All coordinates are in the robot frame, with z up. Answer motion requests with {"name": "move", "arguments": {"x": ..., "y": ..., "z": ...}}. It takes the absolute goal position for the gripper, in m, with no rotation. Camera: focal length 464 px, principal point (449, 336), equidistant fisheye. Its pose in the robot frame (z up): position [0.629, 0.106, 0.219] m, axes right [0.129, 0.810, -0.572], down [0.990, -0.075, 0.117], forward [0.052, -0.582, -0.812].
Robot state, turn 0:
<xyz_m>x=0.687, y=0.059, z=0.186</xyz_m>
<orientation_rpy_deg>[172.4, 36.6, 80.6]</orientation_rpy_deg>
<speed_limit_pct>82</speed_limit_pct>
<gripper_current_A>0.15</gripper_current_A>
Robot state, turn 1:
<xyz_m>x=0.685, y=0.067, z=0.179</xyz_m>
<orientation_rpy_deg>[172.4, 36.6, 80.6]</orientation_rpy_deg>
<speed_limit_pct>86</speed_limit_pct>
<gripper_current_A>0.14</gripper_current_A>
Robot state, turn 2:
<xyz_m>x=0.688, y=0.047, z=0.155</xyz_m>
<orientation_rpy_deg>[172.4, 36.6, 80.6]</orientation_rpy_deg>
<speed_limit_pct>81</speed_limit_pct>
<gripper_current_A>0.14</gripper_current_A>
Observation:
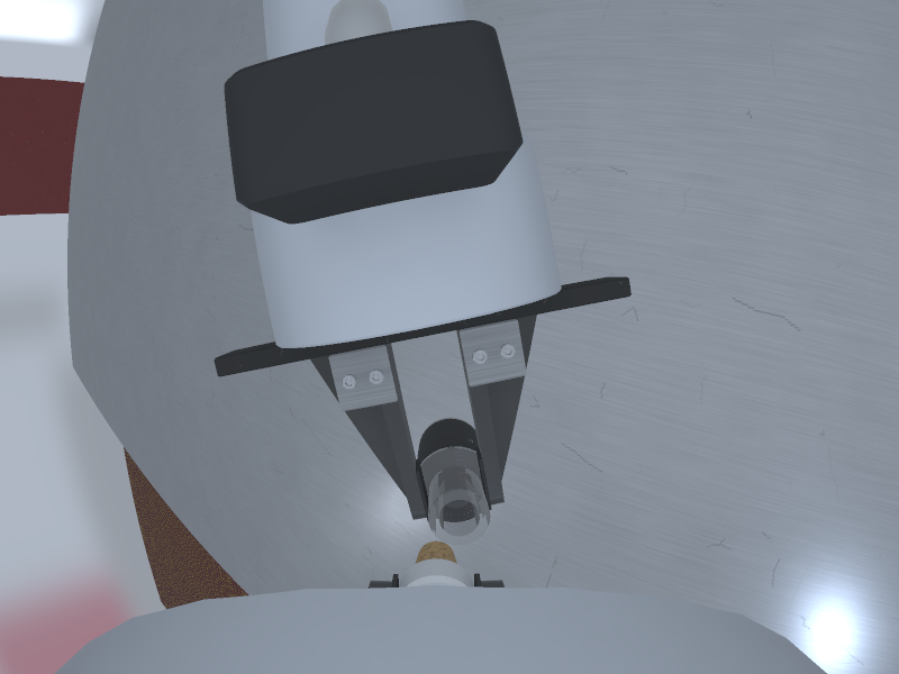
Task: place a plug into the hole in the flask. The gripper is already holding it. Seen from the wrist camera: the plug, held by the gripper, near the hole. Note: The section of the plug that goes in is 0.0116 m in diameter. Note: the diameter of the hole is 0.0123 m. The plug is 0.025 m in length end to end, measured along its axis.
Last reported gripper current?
0.14 A
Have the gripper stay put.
{"name": "move", "arguments": {"x": 0.688, "y": 0.047, "z": 0.155}}
